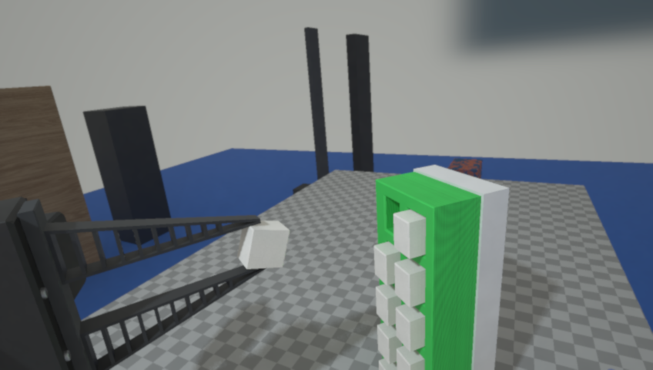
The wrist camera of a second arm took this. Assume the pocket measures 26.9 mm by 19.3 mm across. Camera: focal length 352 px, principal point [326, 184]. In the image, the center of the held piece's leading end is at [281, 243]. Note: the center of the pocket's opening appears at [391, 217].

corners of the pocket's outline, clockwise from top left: [384, 196], [398, 204], [399, 239], [385, 229]
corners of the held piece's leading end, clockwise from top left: [279, 222], [289, 230], [283, 265], [273, 255]
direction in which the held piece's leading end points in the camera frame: [0.83, 0.08, 0.55]
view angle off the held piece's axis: 63 deg
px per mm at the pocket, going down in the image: 1.4
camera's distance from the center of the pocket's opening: 26.4 cm
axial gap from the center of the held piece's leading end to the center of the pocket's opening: 83.2 mm
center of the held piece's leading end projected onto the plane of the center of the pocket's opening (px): [390, 216]
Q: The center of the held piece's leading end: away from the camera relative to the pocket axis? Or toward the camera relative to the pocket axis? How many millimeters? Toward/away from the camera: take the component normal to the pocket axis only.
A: away, 1.3 mm
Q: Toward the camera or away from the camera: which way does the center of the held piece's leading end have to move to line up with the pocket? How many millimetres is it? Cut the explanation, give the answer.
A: toward, 1.3 mm
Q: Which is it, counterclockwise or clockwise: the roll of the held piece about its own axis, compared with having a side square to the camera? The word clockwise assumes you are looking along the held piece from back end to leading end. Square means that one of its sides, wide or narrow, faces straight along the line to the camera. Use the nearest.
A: clockwise
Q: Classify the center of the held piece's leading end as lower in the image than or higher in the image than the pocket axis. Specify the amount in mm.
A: higher, 0.5 mm
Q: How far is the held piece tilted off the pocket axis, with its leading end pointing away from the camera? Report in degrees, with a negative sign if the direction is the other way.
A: 17
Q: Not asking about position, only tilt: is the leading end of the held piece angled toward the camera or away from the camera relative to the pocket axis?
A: away
